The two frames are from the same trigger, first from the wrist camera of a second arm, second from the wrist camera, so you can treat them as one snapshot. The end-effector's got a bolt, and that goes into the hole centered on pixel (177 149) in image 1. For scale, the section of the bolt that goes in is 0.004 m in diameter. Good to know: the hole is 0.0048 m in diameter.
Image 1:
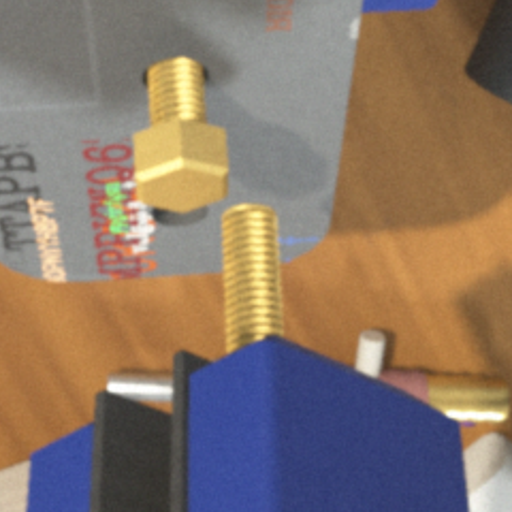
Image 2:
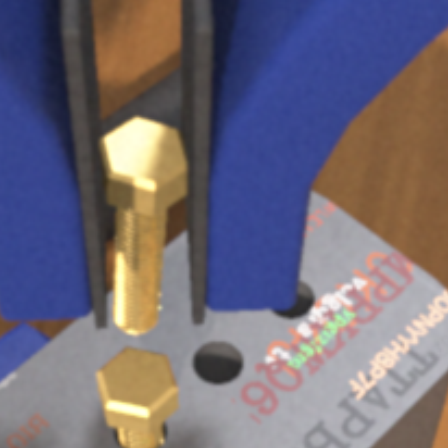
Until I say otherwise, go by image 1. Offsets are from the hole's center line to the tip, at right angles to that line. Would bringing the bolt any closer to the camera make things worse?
Yes

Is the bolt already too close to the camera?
Yes

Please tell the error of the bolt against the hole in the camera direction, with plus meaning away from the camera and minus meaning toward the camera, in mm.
-5.4 mm

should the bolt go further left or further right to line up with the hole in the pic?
further left

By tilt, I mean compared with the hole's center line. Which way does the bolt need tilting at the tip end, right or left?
Left

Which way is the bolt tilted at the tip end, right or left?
Right

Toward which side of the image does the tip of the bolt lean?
Right

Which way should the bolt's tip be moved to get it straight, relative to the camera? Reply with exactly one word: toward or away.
away

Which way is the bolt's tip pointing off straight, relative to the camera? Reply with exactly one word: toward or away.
toward
